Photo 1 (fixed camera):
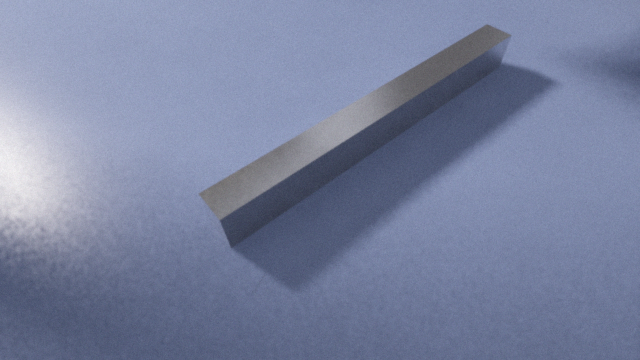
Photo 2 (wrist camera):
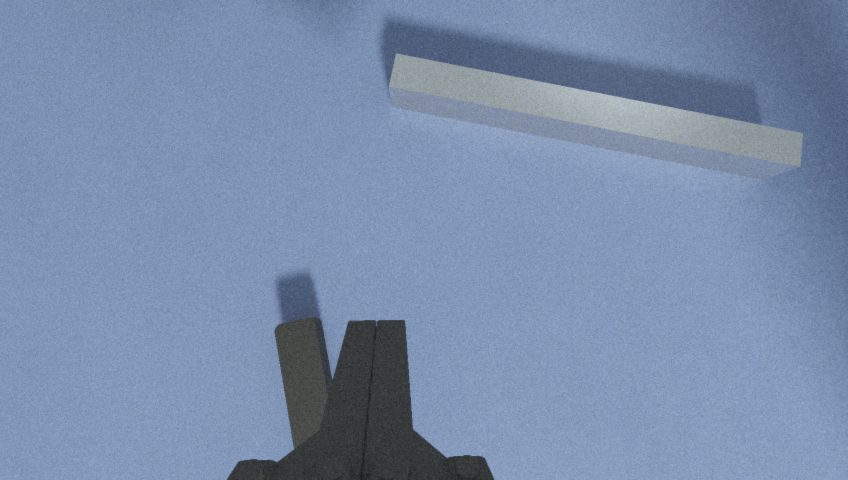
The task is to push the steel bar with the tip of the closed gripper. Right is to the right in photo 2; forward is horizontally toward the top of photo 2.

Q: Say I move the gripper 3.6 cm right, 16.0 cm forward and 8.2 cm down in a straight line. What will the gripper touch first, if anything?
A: Nothing
